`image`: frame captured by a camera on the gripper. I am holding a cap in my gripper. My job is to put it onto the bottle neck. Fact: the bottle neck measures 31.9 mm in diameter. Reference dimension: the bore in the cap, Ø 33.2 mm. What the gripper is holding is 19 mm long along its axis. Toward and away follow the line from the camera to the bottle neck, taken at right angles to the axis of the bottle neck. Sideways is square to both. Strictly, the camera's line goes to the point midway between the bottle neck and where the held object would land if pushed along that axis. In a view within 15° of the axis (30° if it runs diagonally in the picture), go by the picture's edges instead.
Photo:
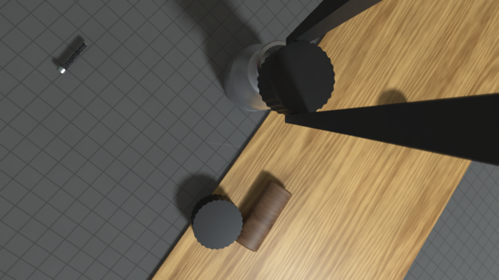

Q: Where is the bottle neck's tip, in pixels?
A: [281, 66]
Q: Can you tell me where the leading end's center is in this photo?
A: [287, 82]
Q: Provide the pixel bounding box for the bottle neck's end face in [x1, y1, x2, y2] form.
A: [257, 41, 304, 92]
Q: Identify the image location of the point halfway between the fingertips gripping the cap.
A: [291, 81]
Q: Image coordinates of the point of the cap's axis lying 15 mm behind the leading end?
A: [300, 78]
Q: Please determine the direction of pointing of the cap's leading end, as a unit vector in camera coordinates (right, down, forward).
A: [-0.31, -0.06, 0.95]
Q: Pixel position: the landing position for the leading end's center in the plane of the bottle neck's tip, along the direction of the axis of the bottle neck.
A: [281, 85]
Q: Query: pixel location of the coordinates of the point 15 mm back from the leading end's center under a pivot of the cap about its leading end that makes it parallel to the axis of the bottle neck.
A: [299, 78]
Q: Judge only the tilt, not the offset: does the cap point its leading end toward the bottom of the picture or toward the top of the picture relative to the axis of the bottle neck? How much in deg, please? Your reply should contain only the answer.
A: Up, 2 deg
